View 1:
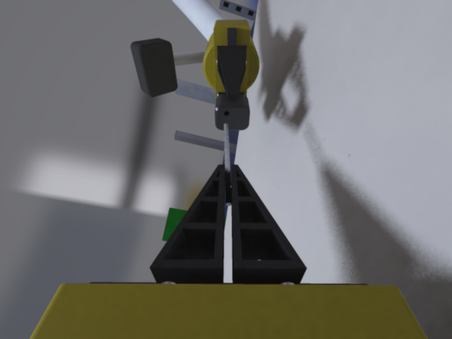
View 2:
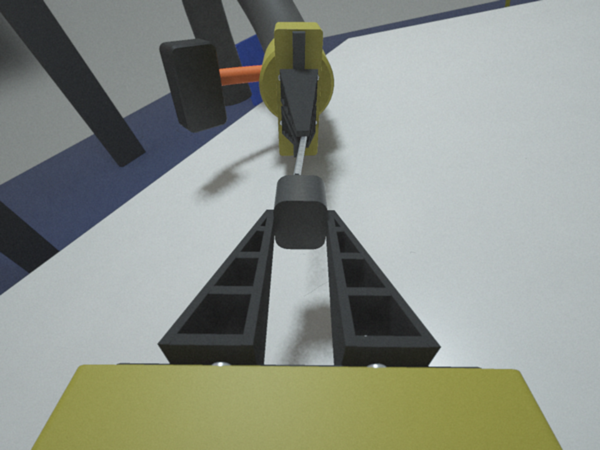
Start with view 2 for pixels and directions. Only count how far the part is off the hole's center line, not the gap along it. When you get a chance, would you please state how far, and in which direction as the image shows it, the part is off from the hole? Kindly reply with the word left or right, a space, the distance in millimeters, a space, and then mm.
right 2.7 mm

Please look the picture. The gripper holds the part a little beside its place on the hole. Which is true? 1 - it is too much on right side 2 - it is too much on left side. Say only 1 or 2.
1

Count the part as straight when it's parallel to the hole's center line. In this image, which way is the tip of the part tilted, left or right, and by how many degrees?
Left, 4.4 degrees
